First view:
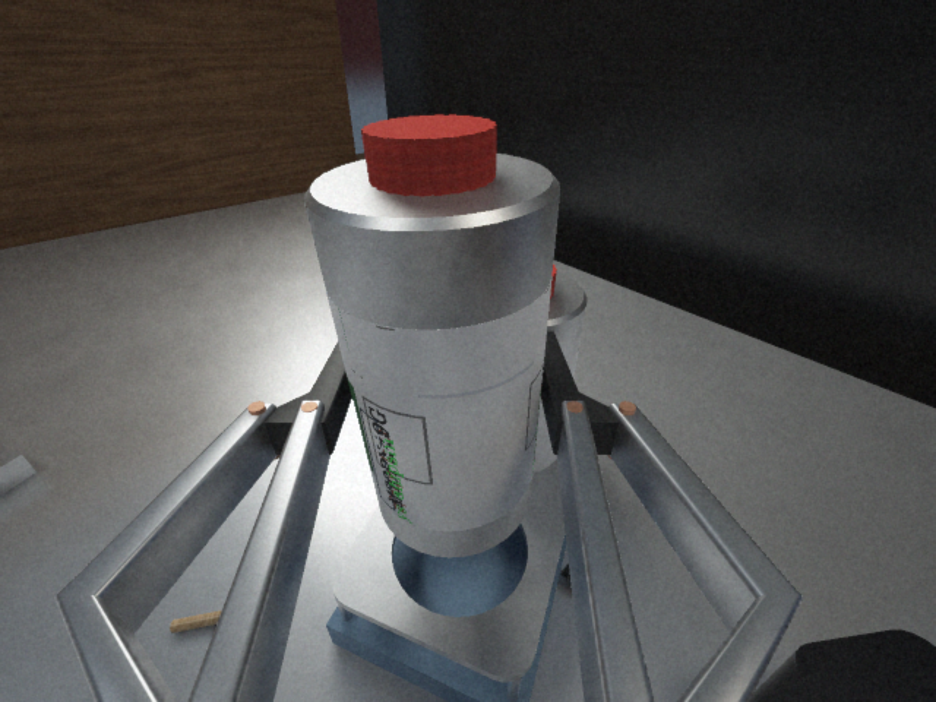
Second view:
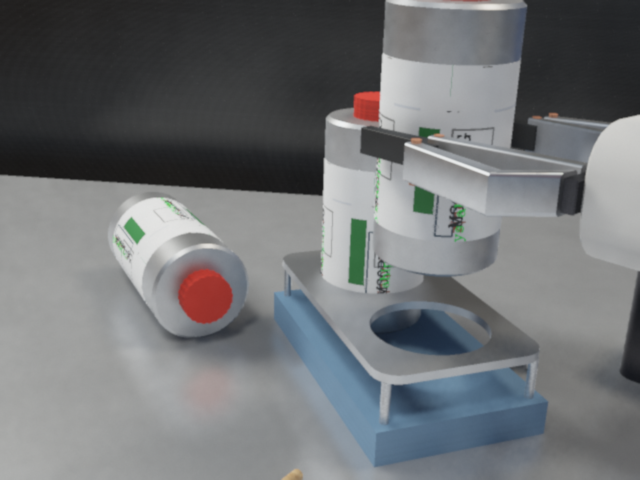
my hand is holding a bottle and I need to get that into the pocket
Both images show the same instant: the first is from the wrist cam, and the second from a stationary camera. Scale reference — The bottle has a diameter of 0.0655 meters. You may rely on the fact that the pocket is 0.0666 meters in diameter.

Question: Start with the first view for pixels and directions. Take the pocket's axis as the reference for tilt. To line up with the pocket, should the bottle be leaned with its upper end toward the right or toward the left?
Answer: Its upper end should be leaned toward the right.
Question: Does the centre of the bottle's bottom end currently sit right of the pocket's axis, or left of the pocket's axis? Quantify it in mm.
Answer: left, 2 mm
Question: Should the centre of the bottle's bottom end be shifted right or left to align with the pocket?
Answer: right
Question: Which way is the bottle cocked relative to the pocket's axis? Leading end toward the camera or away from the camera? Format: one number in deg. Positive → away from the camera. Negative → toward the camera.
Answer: 1.3
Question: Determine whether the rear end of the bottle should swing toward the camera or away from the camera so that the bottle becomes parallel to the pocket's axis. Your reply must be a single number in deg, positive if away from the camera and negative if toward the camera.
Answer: 1.3
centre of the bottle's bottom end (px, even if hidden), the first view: (454,486)
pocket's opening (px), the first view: (459,544)
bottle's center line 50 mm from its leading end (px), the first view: (448,401)
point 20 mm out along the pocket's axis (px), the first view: (459,520)
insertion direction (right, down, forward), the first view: [0.00, 0.82, 0.57]
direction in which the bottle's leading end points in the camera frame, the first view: [0.03, 0.81, 0.59]
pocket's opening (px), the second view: (429,326)
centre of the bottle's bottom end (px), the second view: (433,252)
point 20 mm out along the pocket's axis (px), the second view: (432,293)
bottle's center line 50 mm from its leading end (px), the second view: (441,161)
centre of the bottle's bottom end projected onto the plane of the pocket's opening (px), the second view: (427,327)
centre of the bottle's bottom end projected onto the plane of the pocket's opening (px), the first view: (456,544)
